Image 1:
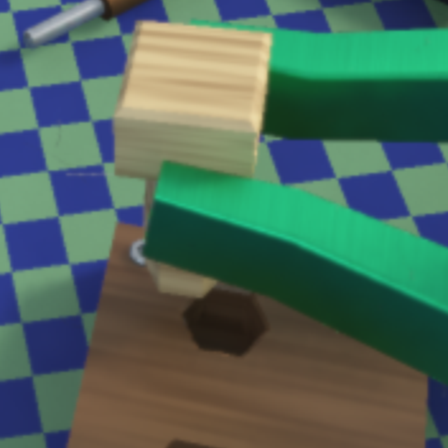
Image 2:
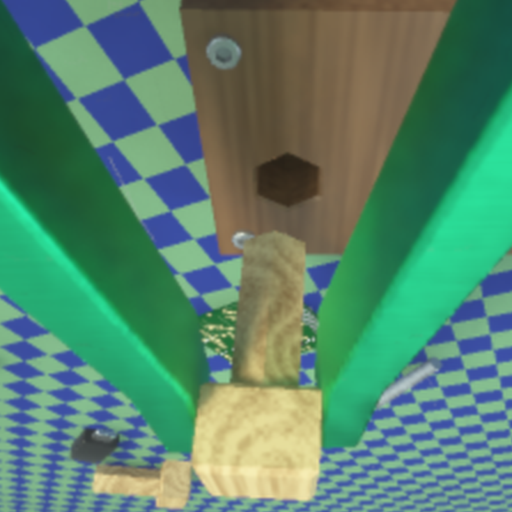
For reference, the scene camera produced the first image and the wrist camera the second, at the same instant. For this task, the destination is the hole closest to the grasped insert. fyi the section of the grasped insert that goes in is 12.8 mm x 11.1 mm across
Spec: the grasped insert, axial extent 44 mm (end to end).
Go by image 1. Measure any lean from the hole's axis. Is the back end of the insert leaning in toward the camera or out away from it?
away

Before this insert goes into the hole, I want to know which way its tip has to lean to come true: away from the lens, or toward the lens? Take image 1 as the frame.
Away from the lens

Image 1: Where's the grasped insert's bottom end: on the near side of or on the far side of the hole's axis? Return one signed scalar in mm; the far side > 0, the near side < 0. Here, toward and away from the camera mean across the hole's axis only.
1.9

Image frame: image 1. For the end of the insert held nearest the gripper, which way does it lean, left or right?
left

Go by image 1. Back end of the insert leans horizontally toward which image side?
Left
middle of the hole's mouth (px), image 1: (224, 319)
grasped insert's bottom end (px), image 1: (185, 267)
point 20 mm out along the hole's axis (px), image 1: (242, 250)
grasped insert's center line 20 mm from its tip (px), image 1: (189, 184)
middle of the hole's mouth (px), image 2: (288, 183)
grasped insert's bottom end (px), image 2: (275, 250)
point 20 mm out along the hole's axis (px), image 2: (287, 271)
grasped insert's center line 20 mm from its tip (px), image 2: (268, 348)
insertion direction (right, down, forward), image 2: [-0.01, -0.86, 0.50]
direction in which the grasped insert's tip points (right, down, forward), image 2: [0.04, -0.90, 0.43]
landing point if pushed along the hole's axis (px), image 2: (276, 212)
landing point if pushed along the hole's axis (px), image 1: (179, 297)

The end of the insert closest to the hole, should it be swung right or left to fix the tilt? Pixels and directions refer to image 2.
It should be swung left.

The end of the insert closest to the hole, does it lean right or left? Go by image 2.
It leans right.

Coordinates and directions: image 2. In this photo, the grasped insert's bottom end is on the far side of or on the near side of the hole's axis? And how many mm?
7.5 mm to the far side
